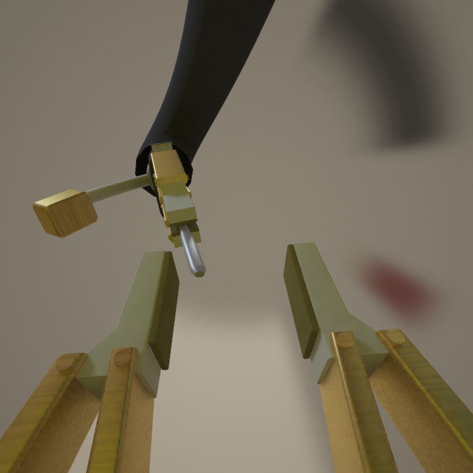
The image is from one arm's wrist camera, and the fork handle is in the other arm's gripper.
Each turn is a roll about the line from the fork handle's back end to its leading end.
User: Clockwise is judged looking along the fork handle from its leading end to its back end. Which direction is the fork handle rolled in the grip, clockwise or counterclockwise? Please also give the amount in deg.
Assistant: Clockwise, 14°

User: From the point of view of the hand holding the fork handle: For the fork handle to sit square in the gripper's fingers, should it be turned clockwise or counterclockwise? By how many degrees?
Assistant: Clockwise, 14°
